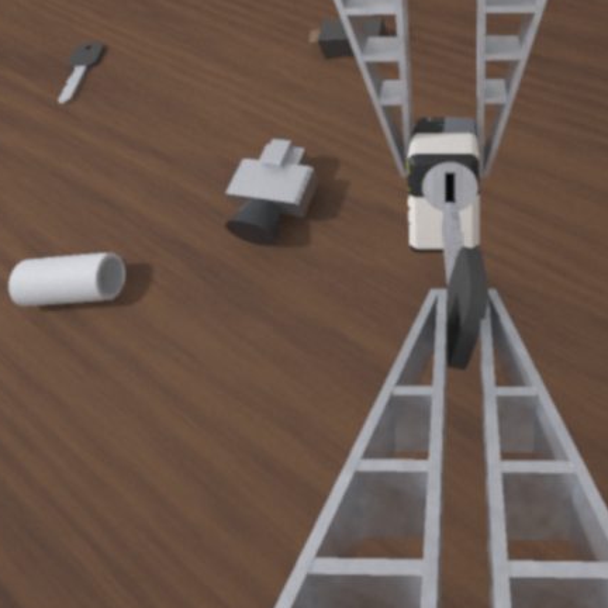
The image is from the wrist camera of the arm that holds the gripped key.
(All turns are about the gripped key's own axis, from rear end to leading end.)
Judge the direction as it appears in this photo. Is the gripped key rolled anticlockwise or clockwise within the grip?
Clockwise

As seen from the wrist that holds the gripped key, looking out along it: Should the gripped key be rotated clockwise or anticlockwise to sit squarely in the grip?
Anticlockwise

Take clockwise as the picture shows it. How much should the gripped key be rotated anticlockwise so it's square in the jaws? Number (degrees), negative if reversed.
16
